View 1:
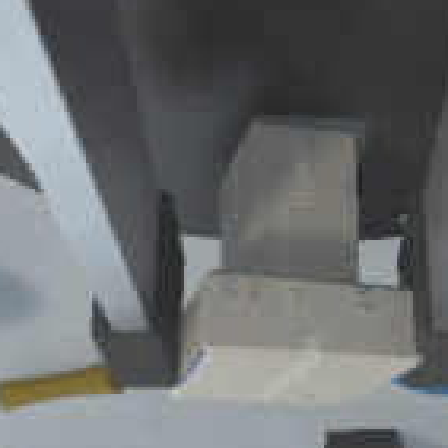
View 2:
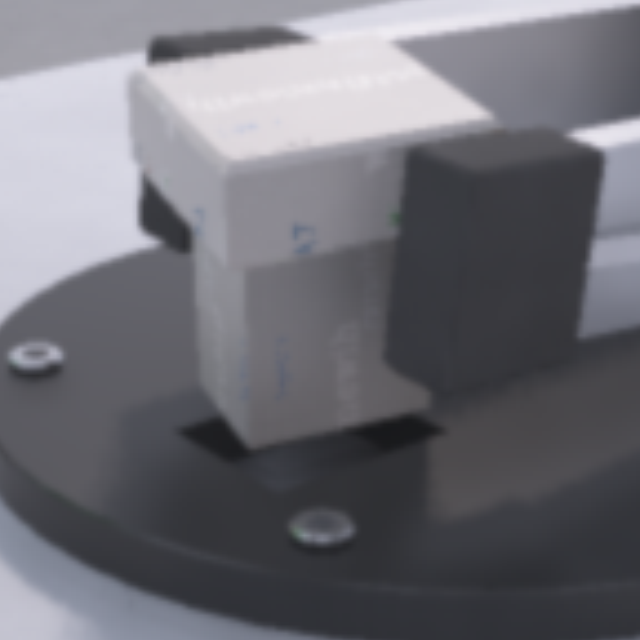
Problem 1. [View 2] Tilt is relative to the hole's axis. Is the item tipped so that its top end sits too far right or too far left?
left
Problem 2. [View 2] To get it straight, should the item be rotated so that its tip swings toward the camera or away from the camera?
Toward the camera
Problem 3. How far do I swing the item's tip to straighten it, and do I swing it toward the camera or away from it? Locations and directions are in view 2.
6°, toward the camera
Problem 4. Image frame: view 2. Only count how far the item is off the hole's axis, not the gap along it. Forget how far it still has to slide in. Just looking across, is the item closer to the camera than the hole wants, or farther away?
farther away
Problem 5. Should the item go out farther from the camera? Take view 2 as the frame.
No
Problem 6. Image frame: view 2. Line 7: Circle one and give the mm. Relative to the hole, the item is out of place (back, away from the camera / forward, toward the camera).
Back, away from the camera, 5.0 mm
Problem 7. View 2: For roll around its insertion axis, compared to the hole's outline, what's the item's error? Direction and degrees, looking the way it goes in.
Clockwise 16°
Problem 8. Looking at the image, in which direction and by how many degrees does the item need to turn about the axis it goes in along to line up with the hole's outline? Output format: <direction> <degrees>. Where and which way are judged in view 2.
counterclockwise 16
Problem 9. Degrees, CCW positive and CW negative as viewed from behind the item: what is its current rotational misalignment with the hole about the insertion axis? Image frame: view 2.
-16°
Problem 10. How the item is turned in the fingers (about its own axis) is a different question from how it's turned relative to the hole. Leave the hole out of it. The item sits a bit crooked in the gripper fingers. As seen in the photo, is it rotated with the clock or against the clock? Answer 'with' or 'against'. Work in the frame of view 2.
with
